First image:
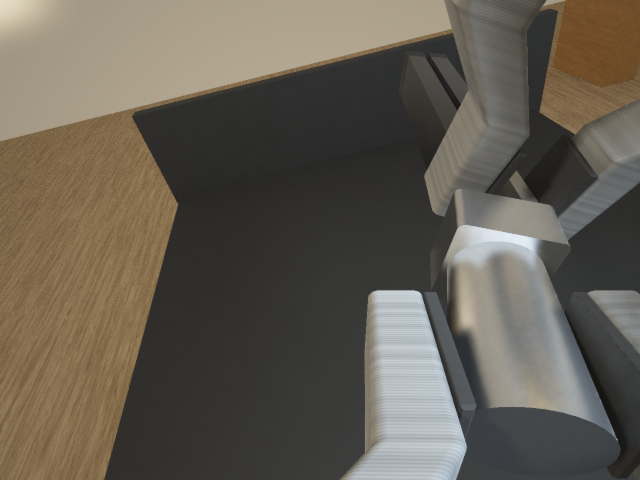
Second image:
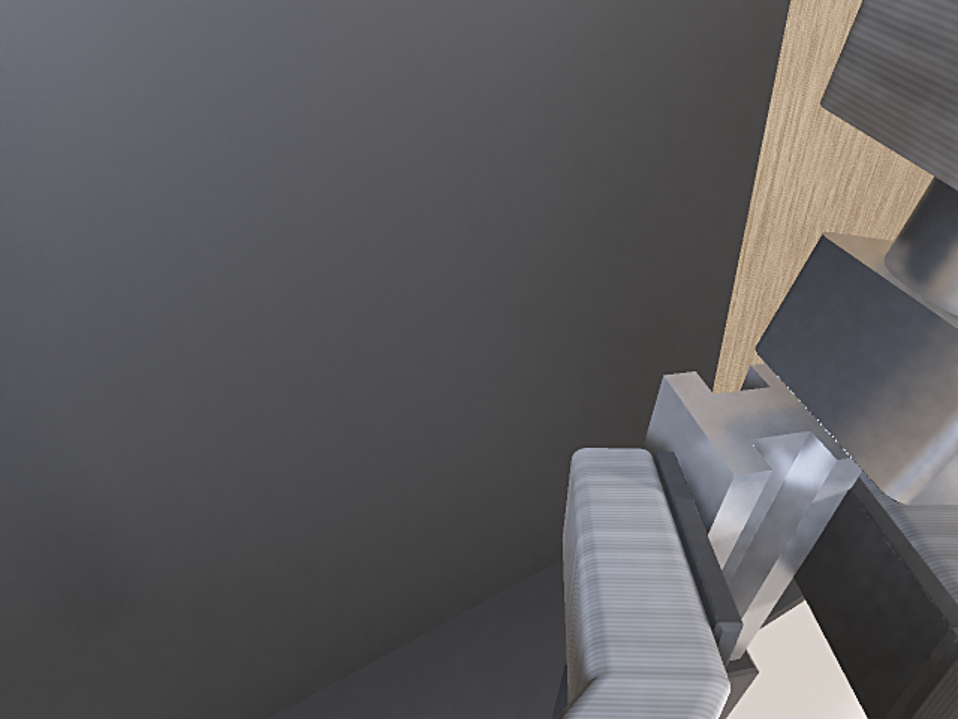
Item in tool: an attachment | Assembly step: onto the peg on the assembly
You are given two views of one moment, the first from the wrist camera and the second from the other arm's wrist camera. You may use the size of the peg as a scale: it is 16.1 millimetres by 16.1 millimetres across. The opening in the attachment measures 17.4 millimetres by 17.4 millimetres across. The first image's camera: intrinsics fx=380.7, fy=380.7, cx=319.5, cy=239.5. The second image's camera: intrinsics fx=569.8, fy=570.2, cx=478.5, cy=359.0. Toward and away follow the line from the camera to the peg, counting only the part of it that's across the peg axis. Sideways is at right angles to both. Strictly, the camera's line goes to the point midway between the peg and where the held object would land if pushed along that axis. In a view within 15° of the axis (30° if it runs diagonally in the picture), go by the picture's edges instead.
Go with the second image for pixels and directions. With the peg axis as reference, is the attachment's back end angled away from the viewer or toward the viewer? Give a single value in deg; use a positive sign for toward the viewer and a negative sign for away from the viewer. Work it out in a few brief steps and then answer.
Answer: If it were straight, the attachment would be seen about 57° from end-on
It's seen about 66° from end-on
Its back end leans 66 - 57 = 9° away from the viewer, so its leading end points toward the viewer
Answer: -9
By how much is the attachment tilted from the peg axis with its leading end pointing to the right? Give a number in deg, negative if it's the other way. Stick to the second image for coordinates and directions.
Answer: -6
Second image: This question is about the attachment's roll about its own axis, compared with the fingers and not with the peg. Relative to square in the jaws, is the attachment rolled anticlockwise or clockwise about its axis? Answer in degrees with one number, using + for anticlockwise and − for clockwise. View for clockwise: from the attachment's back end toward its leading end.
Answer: -6
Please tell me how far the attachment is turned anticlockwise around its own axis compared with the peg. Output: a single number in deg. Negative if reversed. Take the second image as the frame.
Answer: -2
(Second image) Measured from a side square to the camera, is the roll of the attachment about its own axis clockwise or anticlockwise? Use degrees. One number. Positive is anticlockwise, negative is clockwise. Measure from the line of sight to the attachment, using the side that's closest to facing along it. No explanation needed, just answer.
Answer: -31
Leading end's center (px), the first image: (486, 233)
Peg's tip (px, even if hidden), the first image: (510, 245)
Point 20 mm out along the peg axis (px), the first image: (540, 303)
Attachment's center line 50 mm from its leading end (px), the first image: (526, 437)
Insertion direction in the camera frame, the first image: [0.03, -0.66, 0.75]
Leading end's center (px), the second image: (898, 417)
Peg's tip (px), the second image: (760, 412)
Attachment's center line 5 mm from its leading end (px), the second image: (930, 380)
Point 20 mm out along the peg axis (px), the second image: (830, 253)
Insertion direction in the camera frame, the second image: [-0.02, 0.79, 0.62]
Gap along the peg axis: 3.9 mm
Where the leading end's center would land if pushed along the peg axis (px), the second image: (881, 444)
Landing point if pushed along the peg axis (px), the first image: (482, 223)
